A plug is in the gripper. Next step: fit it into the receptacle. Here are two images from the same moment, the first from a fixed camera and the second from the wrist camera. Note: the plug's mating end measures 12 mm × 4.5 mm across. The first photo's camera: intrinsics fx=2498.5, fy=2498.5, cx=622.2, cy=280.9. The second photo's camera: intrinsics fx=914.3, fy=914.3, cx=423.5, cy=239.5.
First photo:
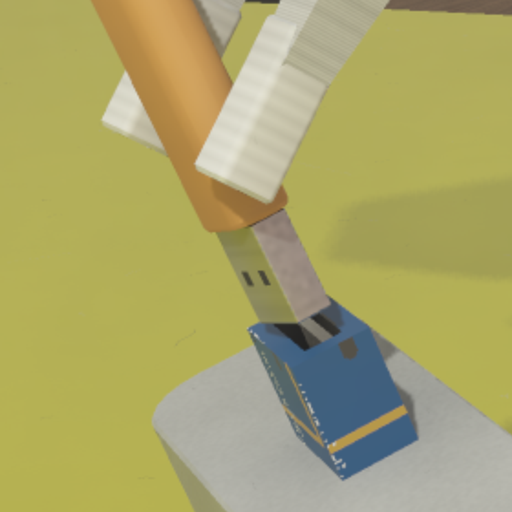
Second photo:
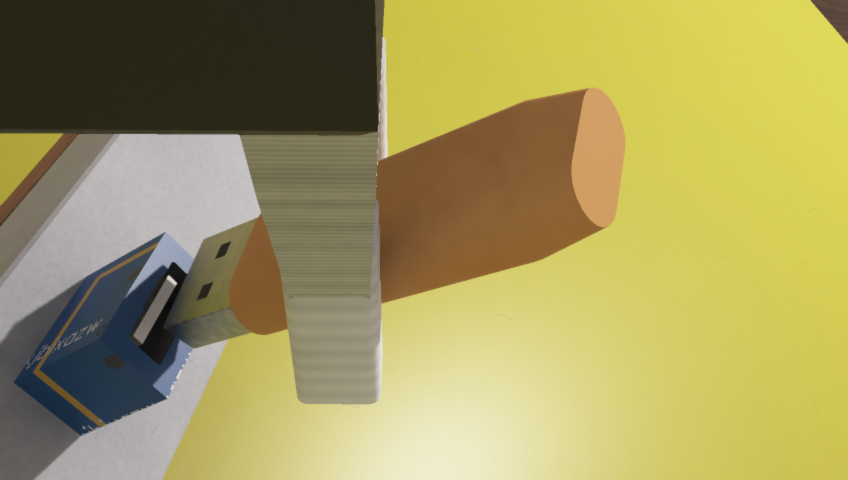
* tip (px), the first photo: x=295, y=315
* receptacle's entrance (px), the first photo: x=306, y=327
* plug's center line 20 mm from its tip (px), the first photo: x=215, y=151
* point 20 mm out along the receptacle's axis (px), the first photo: x=235, y=170
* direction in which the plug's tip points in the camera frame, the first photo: [0.41, 0.89, 0.20]
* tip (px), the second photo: x=198, y=292
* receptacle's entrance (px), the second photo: x=166, y=311
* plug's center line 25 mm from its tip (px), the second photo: x=357, y=238
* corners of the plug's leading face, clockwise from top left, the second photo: x=202, y=238, x=232, y=260, x=193, y=350, x=161, y=328
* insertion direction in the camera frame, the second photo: [-0.79, 0.37, 0.49]
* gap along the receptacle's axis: 2.8 mm
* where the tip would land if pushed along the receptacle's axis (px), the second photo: x=181, y=301
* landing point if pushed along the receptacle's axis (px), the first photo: x=305, y=337
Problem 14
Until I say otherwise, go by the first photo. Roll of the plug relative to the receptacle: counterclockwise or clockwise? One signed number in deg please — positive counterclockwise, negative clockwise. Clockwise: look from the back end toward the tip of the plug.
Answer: 9
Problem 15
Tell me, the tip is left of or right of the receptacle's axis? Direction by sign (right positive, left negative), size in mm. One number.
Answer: -0.5
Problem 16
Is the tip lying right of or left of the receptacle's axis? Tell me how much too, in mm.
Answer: 0.5 mm left
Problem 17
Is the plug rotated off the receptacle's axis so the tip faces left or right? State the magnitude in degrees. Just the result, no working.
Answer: 2° right
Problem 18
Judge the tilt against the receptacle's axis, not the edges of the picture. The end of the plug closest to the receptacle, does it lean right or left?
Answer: It leans right.
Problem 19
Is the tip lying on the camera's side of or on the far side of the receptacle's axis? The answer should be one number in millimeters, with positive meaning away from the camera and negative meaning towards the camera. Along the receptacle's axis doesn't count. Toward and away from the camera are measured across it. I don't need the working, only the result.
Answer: -2.6
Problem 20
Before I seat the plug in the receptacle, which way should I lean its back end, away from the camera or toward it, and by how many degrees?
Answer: Toward the camera, by 11 degrees.
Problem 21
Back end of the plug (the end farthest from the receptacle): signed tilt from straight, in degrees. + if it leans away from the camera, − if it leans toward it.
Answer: 11°
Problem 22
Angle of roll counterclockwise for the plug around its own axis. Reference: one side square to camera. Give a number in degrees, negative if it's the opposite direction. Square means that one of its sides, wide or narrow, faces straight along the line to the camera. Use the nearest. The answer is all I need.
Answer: 19
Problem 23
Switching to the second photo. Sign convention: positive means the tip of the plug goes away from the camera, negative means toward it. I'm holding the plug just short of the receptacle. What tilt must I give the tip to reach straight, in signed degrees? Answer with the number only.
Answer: -10
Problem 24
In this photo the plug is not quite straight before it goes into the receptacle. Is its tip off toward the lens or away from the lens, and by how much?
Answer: Away from the lens, 10°
